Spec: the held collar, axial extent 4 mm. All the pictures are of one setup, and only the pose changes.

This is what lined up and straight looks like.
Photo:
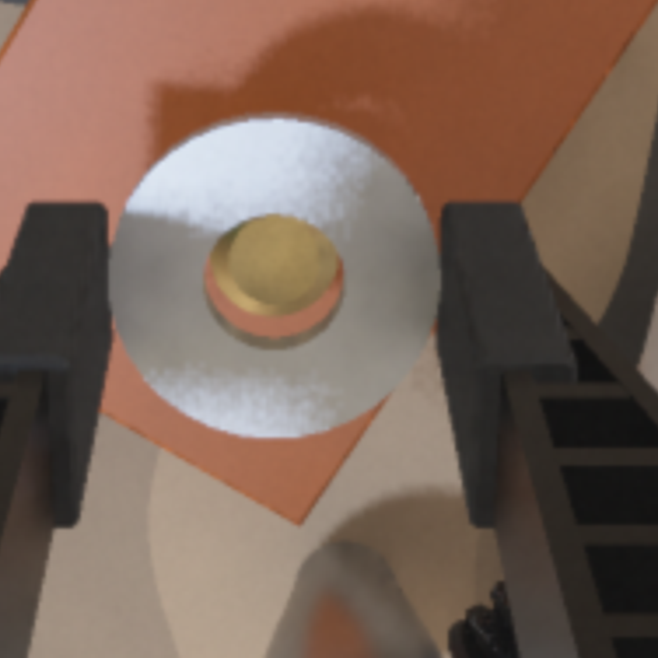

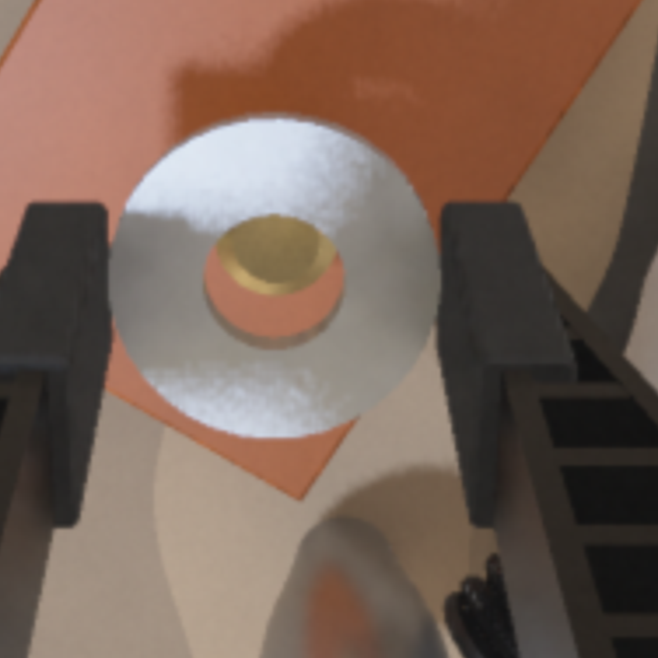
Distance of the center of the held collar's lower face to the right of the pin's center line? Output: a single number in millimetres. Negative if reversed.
0

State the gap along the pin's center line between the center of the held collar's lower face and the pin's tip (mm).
11 mm

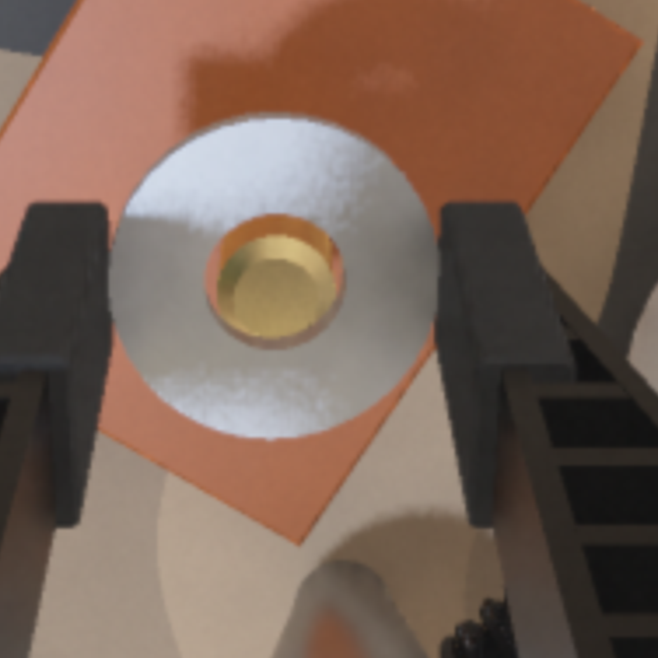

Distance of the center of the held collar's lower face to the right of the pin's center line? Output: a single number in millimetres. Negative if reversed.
0

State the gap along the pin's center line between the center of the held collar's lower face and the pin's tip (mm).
15 mm

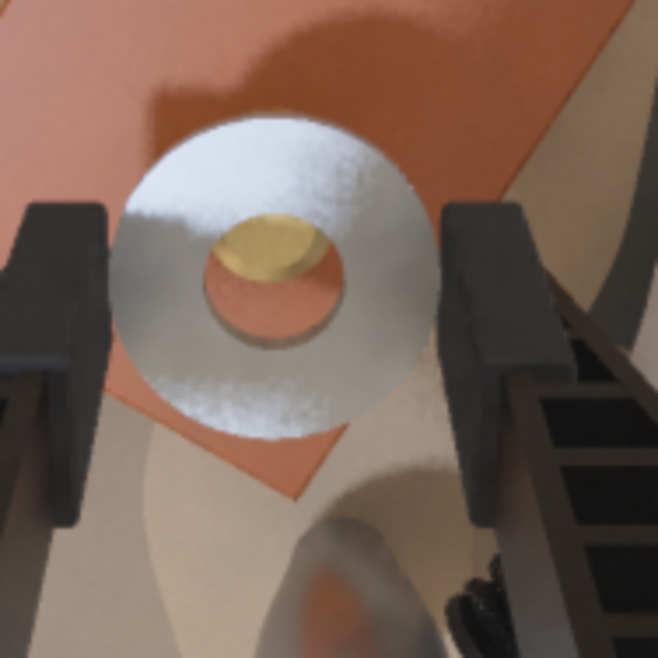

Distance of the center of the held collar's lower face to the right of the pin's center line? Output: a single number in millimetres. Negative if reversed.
0

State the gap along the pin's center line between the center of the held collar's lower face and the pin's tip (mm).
3 mm

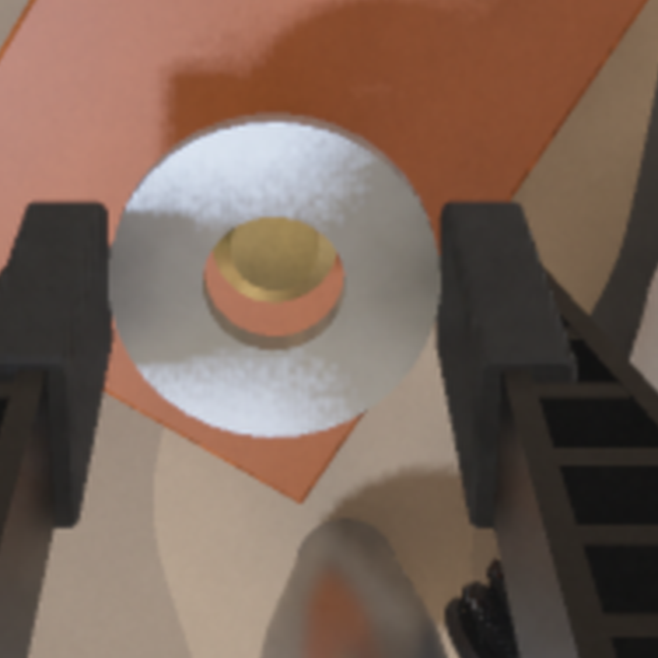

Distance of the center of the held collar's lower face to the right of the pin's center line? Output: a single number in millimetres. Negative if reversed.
0

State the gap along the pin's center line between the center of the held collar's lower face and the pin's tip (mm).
8 mm

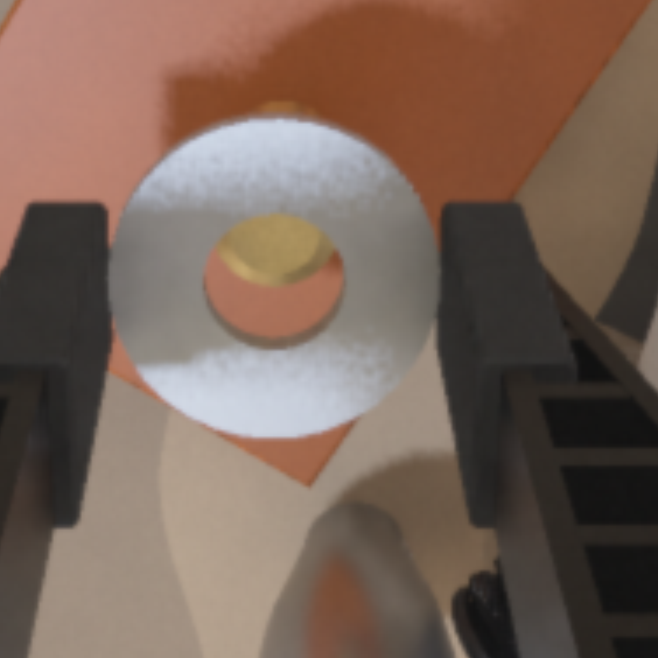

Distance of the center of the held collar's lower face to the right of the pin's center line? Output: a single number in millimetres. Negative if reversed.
0

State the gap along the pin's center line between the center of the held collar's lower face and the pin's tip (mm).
4 mm

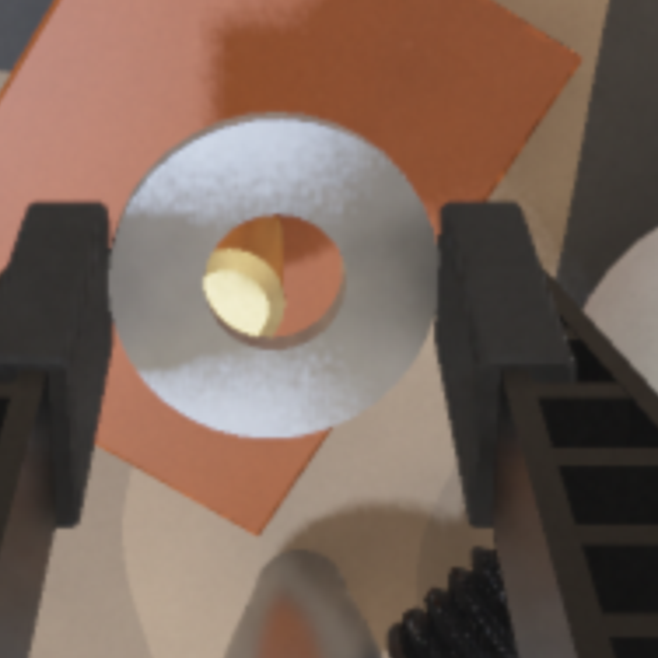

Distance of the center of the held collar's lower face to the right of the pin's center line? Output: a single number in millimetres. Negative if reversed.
5

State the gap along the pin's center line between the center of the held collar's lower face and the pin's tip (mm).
25 mm
